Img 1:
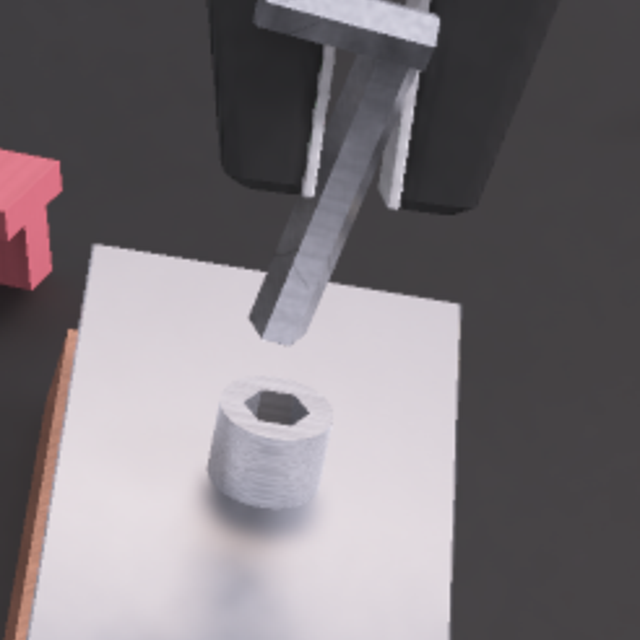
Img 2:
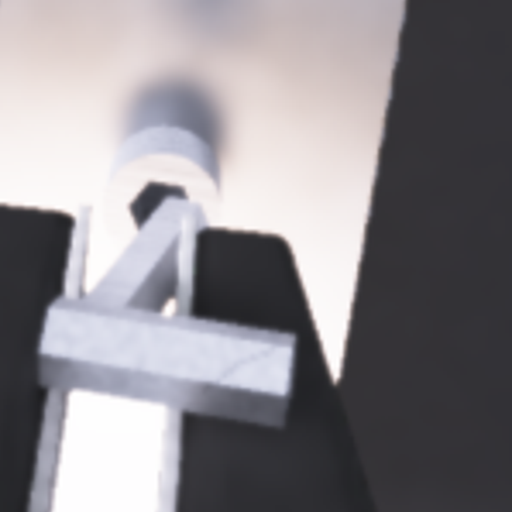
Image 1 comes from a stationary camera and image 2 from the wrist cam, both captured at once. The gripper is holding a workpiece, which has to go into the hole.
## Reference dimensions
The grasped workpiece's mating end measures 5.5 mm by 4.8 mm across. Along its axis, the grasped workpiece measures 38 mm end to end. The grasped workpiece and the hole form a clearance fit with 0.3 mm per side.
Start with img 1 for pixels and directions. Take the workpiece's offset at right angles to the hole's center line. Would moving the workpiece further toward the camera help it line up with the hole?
No
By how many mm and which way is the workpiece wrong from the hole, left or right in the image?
1 mm left
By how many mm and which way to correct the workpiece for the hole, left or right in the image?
1 mm right
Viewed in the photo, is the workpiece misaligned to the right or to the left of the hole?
Left
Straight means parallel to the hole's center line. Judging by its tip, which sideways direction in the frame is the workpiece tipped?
Left
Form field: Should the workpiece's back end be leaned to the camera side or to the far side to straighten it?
The back end should be leaned 8° to the far side.
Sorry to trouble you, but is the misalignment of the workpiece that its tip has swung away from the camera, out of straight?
Yes
